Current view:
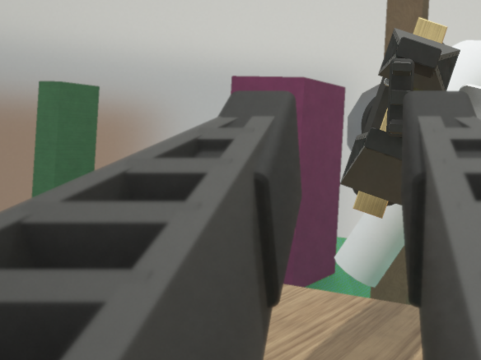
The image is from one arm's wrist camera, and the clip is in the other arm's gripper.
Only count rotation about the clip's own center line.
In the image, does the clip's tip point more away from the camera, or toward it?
toward

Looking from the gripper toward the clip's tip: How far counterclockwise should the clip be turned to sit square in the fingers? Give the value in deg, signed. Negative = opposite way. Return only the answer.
16
